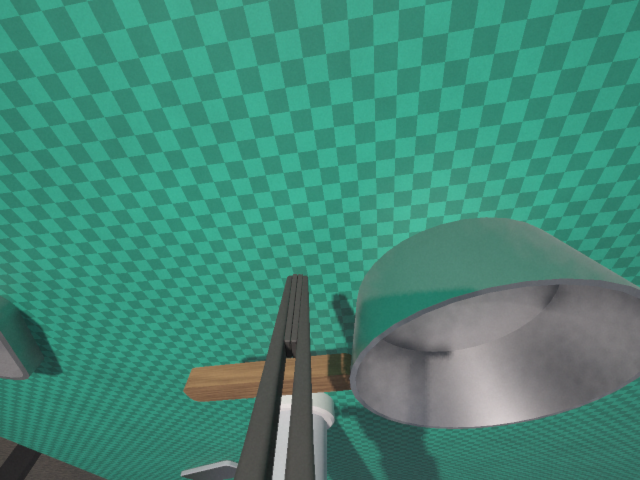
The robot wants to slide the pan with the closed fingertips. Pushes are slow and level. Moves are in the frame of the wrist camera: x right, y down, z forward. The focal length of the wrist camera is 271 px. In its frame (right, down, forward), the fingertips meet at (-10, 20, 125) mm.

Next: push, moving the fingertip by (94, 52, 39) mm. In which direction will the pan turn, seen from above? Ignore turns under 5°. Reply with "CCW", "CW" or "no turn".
no turn

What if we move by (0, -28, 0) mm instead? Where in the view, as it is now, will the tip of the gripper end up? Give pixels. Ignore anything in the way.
(298, 222)

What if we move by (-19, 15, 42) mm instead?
(273, 296)

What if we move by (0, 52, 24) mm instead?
(301, 370)

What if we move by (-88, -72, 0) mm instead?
(107, 127)

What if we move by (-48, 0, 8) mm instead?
(202, 279)
